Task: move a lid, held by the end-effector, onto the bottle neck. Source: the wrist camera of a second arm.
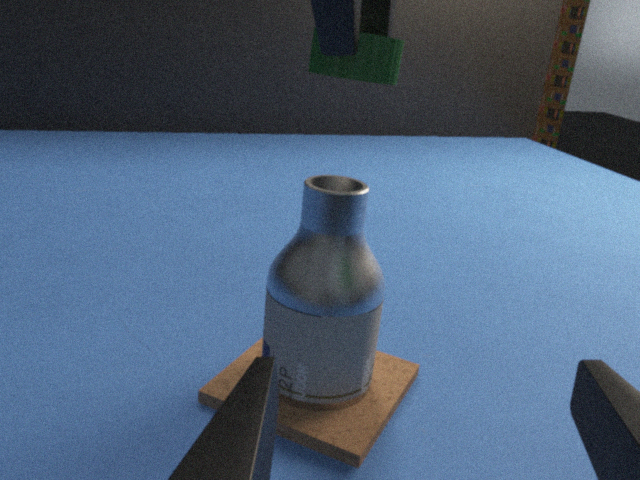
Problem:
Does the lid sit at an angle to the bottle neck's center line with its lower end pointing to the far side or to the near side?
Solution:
near side

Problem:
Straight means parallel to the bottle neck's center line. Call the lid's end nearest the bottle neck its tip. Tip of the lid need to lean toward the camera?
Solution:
No

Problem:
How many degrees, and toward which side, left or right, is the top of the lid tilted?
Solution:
3 degrees, right

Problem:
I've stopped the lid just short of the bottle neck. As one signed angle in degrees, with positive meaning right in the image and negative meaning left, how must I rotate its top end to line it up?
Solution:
-3°

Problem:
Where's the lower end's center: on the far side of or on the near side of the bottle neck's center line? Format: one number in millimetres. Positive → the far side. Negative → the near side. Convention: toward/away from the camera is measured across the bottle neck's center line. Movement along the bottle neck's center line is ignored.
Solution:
-0.9

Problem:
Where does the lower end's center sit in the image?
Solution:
(352, 78)

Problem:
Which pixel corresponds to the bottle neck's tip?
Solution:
(336, 183)

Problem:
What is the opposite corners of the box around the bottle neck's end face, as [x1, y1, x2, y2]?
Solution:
[305, 174, 367, 193]

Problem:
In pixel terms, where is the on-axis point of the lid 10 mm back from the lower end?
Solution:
(356, 50)

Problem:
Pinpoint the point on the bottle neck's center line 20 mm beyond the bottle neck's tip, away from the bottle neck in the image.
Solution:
(341, 134)

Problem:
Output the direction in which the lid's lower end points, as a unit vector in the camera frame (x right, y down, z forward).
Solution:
[-0.14, 0.95, 0.29]

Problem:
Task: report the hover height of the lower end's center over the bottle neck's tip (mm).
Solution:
42.1

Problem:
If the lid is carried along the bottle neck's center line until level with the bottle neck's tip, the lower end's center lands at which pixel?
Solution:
(340, 184)
